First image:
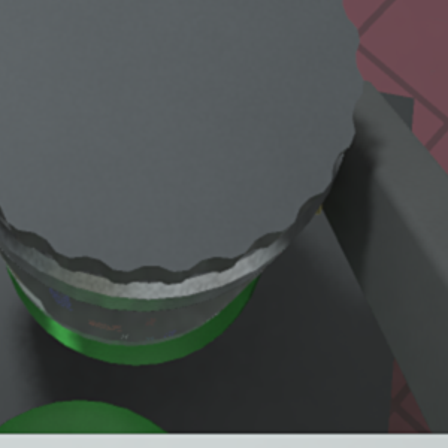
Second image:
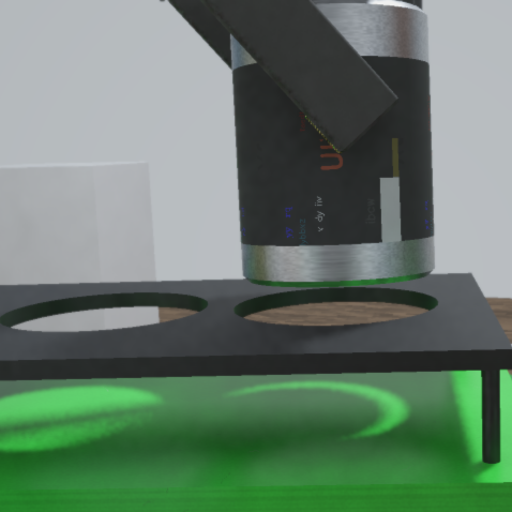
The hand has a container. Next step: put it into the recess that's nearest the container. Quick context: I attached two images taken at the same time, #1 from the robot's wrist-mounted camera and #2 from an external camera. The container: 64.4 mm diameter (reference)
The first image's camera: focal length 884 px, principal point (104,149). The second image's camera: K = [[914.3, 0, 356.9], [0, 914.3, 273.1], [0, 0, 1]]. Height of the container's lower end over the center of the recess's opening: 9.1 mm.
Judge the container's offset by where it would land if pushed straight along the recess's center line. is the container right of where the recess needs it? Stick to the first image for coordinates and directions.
no

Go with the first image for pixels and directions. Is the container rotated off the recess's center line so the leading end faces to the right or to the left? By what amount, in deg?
2.8 deg right

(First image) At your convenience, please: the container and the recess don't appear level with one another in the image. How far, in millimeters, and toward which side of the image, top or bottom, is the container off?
Toward the top, 1.7 mm

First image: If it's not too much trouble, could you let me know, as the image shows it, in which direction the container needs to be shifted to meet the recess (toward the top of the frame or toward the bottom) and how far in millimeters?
Toward the bottom of the frame, 1.7 mm

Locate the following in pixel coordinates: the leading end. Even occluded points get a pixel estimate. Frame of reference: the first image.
(129,214)

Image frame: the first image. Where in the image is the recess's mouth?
(134,228)

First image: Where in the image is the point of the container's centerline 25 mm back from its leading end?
(133,188)

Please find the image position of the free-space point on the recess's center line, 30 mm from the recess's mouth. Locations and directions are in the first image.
(145,200)

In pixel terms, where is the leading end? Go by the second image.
(339,276)

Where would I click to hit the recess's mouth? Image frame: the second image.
(336,304)

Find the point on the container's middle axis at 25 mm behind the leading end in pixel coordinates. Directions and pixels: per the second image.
(336,201)

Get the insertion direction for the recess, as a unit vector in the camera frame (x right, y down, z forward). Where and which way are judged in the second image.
[0.03, 0.99, 0.15]

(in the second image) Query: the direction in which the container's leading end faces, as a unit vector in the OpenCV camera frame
[0.04, 0.99, 0.10]

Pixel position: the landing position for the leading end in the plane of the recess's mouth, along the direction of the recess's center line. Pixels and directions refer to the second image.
(340,302)

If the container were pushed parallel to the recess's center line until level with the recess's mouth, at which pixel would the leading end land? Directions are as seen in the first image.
(127,222)

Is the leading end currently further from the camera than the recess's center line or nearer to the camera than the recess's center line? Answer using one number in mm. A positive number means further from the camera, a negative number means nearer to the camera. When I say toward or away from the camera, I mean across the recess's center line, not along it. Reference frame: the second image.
2.1
